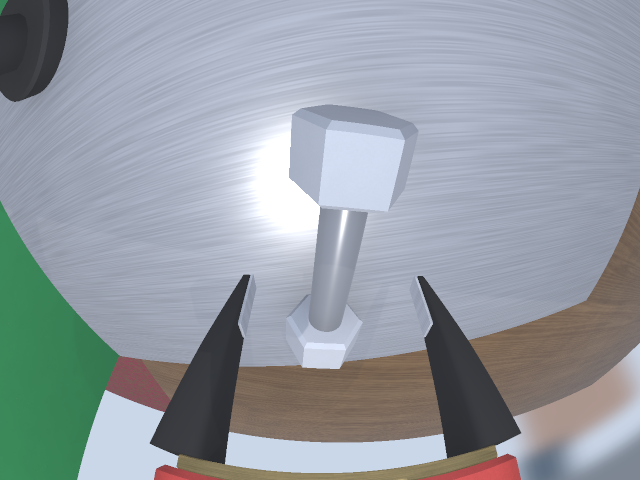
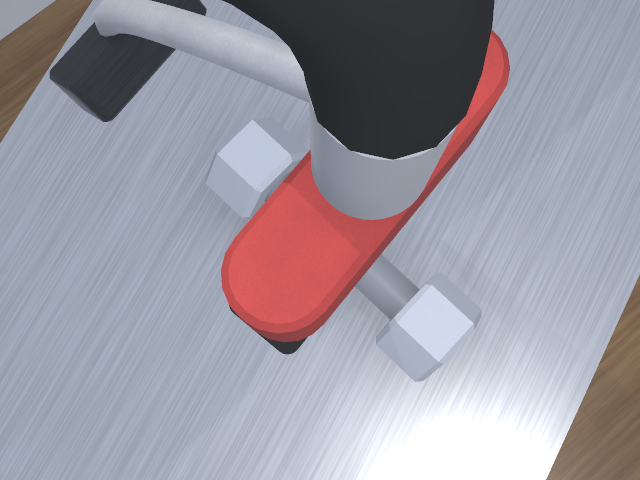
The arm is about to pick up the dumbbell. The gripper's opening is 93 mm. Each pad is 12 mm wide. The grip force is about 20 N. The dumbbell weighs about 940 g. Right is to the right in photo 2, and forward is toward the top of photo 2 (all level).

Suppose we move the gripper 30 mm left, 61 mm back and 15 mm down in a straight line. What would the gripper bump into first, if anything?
The dumbbell
